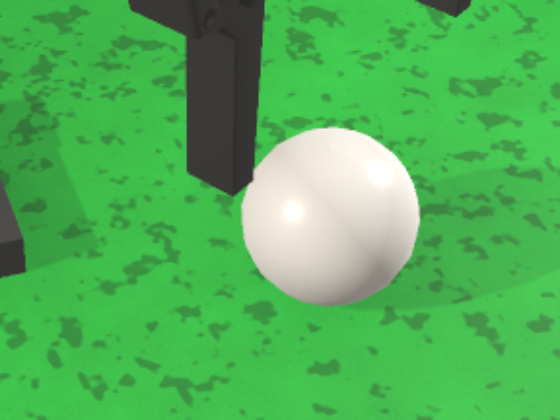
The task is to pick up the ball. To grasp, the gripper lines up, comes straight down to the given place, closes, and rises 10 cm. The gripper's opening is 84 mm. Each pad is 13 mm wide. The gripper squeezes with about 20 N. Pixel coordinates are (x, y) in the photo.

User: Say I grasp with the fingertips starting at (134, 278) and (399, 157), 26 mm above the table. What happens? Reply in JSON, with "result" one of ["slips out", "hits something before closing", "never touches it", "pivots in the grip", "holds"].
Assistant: {"result": "holds"}
